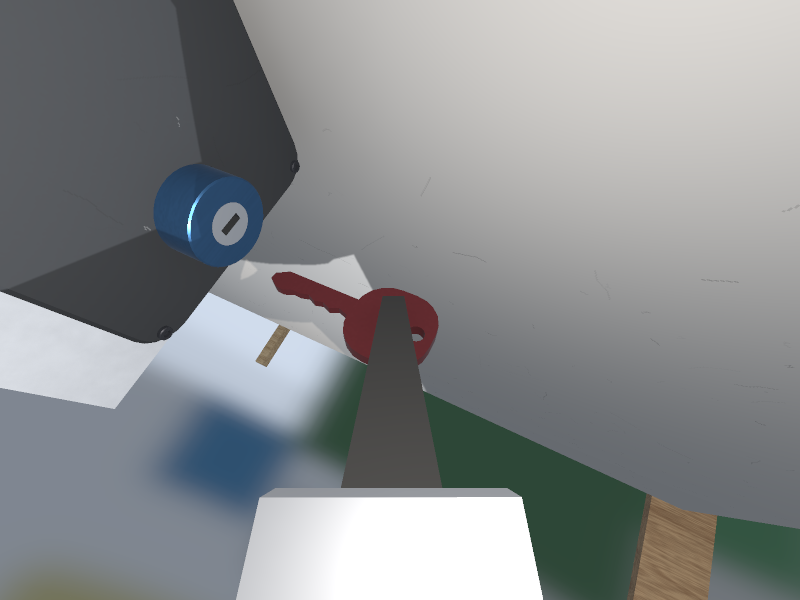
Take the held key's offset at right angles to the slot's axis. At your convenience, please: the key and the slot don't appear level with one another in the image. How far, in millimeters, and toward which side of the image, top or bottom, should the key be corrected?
Toward the top, 8 mm
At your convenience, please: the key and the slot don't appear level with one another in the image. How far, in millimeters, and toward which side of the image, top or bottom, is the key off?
Toward the bottom, 8 mm
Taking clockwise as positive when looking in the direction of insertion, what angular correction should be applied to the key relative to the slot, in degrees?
-17°
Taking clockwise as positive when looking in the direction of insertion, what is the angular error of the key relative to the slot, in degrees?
17°
